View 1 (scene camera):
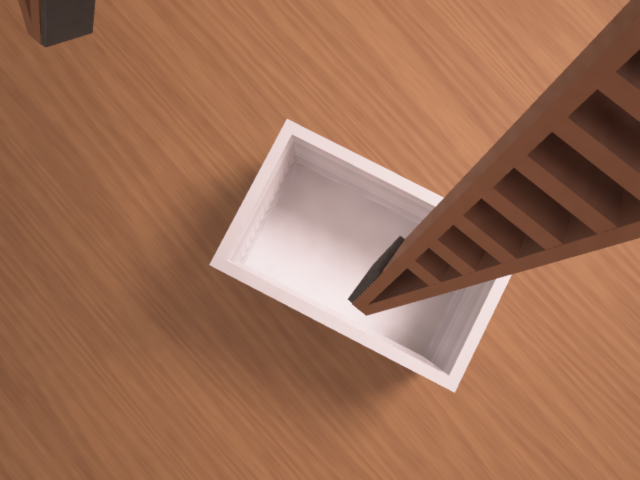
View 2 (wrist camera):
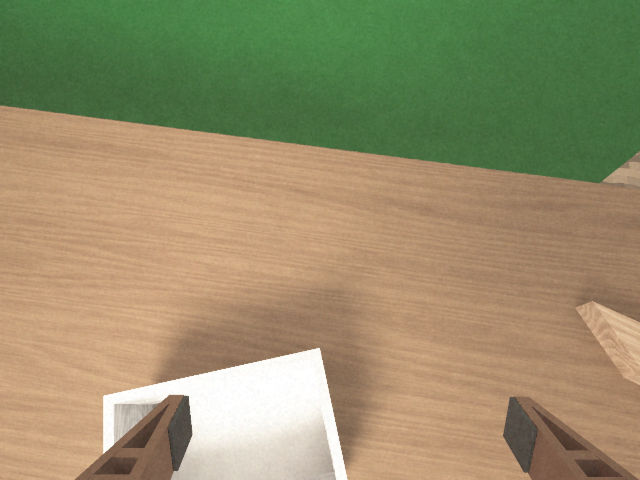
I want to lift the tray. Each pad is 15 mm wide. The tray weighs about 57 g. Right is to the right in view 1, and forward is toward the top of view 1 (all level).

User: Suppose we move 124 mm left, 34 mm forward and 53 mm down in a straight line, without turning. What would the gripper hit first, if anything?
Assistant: Nothing
